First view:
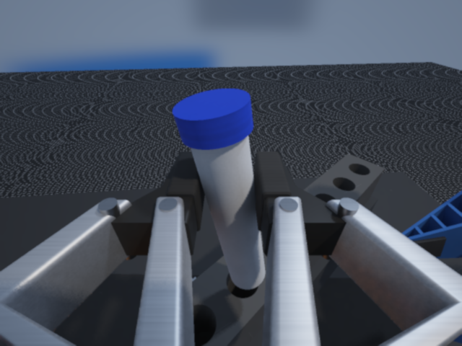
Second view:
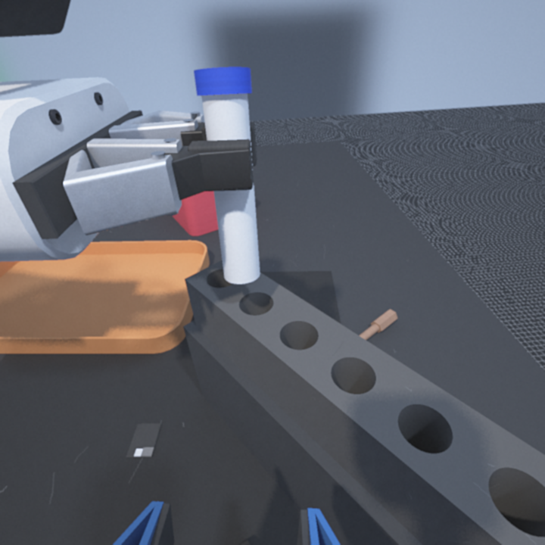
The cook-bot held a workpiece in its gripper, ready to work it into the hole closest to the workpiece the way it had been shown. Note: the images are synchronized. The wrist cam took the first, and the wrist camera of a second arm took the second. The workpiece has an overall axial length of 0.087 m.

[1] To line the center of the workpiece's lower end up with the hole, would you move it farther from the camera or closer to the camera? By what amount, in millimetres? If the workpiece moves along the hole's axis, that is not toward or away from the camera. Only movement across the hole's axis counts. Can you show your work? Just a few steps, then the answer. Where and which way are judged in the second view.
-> The second view: lower end at (242,276), hole at (256,303)
The first view: lower end at (247,272), hole at (242,281)
Let g be the gap along the axis, d the offset away from the second view's camera, and s the offset to the right in the second view
s ≈ -5.6 mm
In the second view it looks 13.5 mm out along the axis: 0.75 g + 0.67 d + 0.01 s = 13.5
In the first view it looks 2.3 mm across the axis (right is positive): -0.97 d - 0.23 s = 2.3
Solving: g = 19.0 mm, d = -1.0 mm
So: 1.0 mm farther
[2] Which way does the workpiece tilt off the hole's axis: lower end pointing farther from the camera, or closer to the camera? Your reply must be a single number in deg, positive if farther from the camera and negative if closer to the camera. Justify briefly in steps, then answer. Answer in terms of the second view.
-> If it were straight, the workpiece would be seen about 53° from end-on
It's seen about 62° from end-on
Its upper end leans 62 - 53 = 9° farther from the camera, so its lower end points closer to the camera
So: -9
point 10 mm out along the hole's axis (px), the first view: (243,272)
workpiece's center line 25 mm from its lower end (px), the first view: (241,242)
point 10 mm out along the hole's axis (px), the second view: (254,288)
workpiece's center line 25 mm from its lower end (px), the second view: (237,228)
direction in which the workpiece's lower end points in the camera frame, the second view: [0.04, 0.88, 0.47]
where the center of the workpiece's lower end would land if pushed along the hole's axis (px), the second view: (245,305)
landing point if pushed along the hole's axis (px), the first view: (246,291)
